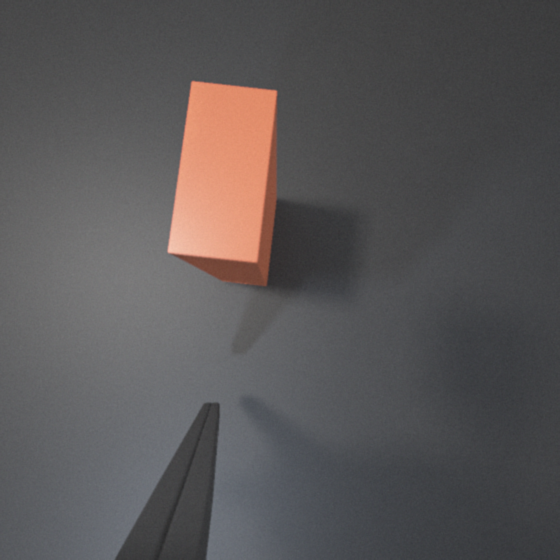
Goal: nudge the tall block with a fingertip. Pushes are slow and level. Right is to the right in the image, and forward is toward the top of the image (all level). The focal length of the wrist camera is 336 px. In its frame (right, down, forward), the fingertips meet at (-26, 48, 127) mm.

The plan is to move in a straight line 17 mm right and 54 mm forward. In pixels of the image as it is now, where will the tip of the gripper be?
(258, 263)

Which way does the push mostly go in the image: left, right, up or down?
up

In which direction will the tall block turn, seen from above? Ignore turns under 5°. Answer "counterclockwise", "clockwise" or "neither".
counterclockwise
